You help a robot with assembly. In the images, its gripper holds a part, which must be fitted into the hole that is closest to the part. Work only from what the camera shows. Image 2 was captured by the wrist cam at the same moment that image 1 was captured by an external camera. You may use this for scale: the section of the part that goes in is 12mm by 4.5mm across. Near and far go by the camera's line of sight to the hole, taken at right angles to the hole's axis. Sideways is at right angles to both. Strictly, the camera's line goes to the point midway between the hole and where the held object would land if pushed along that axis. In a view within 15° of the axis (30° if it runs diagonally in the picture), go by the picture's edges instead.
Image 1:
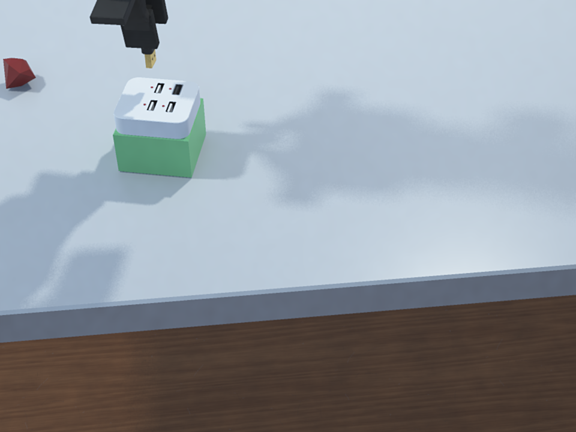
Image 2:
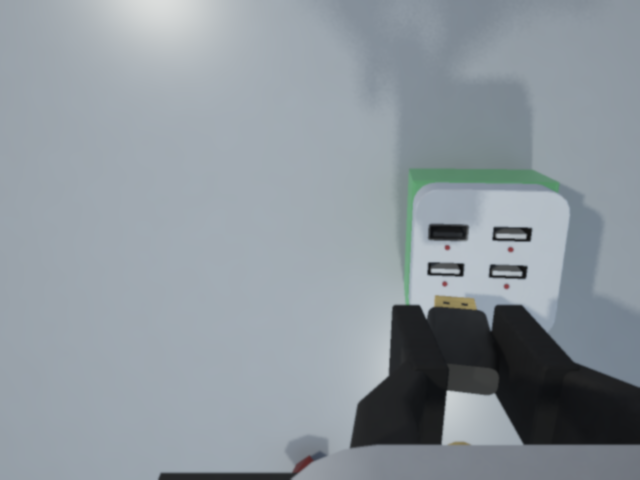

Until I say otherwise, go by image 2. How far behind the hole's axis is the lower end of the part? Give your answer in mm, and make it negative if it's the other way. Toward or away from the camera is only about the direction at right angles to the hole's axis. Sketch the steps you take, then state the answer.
Image 2: tip at (453, 302), hole at (445, 269)
Image 1: tip at (151, 64), hole at (159, 88)
Let g be the gap along the axis, d the offset away from image 2's camera, and s the offset to the right in image 2
s ≈ -0.9 mm
In image 2 it looks 10.6 mm out along the axis: 0.35 g + 0.94 d + 0.01 s = 10.6
In image 1 it looks 17.1 mm out along the axis: 0.82 g - 0.03 d - 0.57 s = 17.1
Solving: g = 20.4 mm, d = 3.7 mm
Final answer: 3.7
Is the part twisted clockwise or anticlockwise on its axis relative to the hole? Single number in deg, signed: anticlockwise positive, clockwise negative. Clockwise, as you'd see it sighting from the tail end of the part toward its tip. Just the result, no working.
-1
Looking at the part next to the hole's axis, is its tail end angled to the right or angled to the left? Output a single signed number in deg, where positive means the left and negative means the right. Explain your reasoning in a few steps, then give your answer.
Tip at (453, 302)
30 mm back along its center line: (460, 351)
If it were straight, that would be at (469, 351)
The difference has a component of 8.2 px to the left
At about 4.06 px/mm, that's 8.2 / 4.06 = 2.0 mm
Its tail end leans asin(2.0 / 30) = 4° that way, so its tip points to the right
Final answer: 4
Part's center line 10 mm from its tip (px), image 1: (149, 51)
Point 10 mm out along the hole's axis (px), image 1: (157, 76)
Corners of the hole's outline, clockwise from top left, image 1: (157, 82), (164, 83), (160, 93), (153, 92)
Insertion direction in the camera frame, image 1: [0.00, 0.73, 0.68]
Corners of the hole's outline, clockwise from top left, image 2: (427, 261), (464, 263), (463, 277), (426, 275)
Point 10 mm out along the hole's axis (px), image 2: (449, 279)
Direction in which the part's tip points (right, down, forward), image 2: [0.20, -0.29, 0.94]
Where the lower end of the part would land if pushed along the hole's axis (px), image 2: (446, 279)
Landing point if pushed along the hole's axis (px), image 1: (154, 88)
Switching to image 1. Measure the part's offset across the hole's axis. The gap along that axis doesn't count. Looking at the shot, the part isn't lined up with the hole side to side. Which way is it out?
Left
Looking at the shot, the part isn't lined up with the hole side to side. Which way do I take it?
Right
